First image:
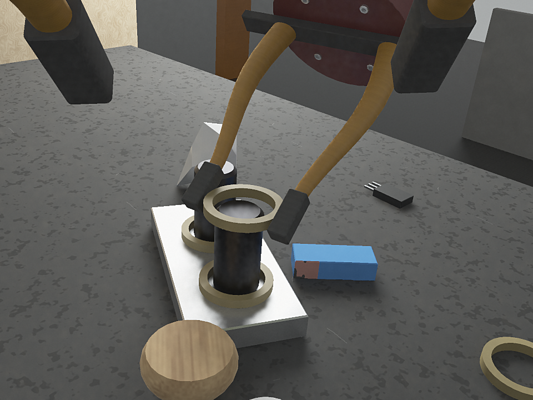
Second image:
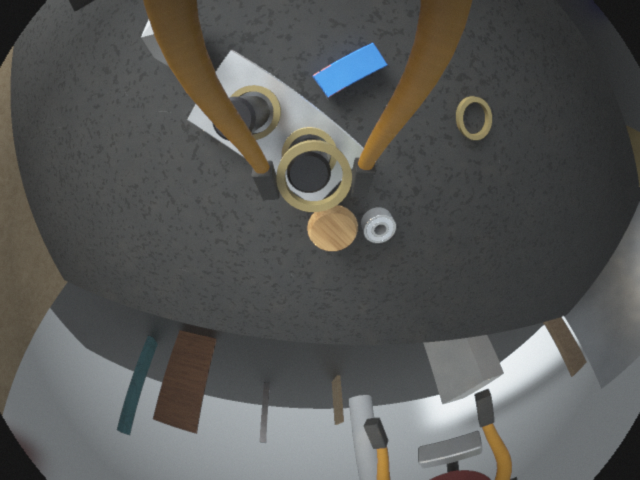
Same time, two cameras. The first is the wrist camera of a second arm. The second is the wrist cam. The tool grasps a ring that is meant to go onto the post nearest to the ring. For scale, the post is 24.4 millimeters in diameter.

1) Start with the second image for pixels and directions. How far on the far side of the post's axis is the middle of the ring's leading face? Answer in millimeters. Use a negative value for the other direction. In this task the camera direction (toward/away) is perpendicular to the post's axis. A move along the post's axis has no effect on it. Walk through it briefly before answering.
The second image: leading end at [314, 175], post at [308, 174]
The first image: leading end at [243, 212], post at [239, 209]
Let g be the gap along the axis, d the offset away from the second image's camera, and s the offset to the right in the second image
s ≈ 2.8 mm
In the second image it looks 0.7 mm out along the axis: 0.33 g + 0.94 d - 0.03 s = 0.7
In the first image it looks -1.0 mm out along the axis: 0.87 g - 0.41 d - 0.27 s = -1.0
Solving: g = 0.1 mm, d = 0.8 mm
Final answer: 0.8
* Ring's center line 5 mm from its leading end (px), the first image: [244, 203]
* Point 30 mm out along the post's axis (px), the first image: [242, 154]
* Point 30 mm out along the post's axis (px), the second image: [308, 197]
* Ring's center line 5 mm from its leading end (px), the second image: [314, 178]
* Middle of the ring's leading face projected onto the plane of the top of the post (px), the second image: [314, 175]
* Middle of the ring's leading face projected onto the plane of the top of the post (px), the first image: [243, 212]
